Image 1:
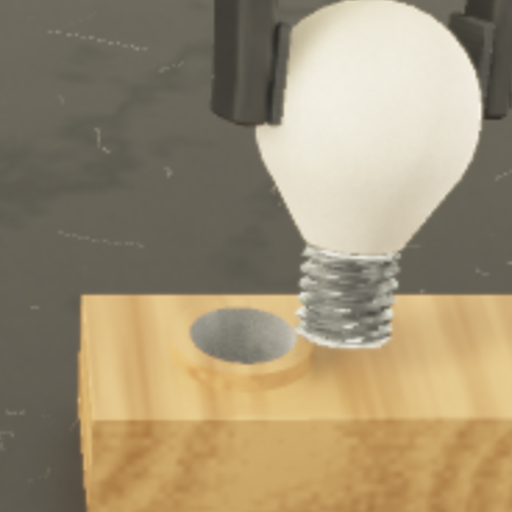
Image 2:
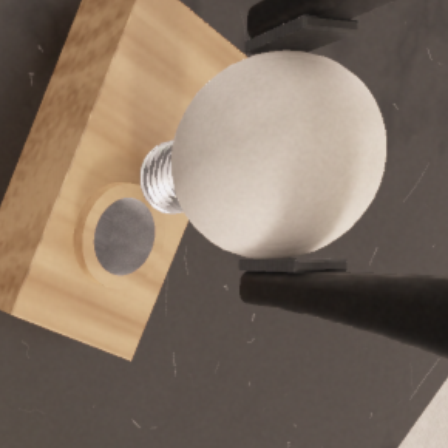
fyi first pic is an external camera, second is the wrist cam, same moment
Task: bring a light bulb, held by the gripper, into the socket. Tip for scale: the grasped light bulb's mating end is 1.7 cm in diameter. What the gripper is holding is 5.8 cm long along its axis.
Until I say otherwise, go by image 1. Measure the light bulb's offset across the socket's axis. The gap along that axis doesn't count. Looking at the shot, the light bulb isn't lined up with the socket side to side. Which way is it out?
Right
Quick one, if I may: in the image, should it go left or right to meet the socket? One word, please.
left
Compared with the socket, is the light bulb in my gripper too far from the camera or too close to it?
It's too close to the camera.
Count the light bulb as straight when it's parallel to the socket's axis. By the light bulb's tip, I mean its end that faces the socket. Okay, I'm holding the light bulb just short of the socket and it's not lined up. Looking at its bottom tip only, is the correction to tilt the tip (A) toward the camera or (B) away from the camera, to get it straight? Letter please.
B
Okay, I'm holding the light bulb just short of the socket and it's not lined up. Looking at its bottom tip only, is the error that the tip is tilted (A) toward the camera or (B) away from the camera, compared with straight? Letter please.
A
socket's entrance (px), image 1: x=242, y=335
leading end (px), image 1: x=342, y=336
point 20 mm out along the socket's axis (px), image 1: x=250, y=234
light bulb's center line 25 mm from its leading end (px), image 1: x=358, y=195
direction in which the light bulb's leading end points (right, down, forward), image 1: [-0.08, 0.94, 0.34]
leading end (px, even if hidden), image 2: x=169, y=178
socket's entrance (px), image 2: x=125, y=237
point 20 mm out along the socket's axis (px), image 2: x=183, y=249
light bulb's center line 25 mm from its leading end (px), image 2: x=230, y=166
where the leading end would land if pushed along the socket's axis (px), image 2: x=163, y=177
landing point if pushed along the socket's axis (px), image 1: x=341, y=347
